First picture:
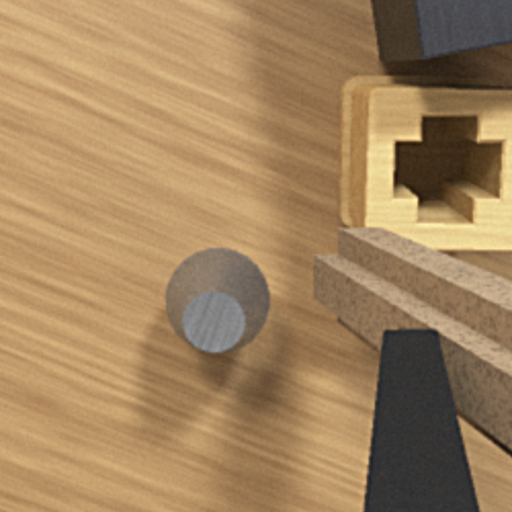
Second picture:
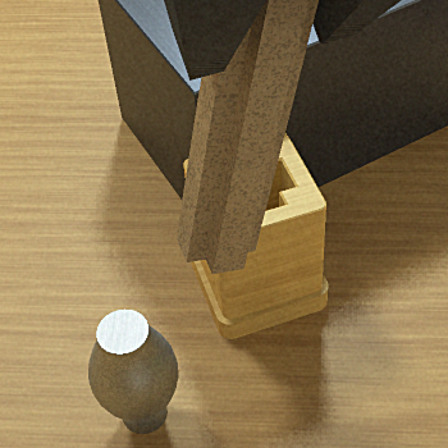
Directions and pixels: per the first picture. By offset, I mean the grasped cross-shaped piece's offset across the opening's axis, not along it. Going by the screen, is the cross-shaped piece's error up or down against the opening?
The error is down on the screen.
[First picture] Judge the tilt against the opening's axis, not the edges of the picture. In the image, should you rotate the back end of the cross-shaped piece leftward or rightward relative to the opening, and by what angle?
Leftward, 13°
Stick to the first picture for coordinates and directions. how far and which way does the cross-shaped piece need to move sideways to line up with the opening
19.1 mm right
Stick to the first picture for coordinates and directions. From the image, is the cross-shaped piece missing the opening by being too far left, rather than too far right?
Yes
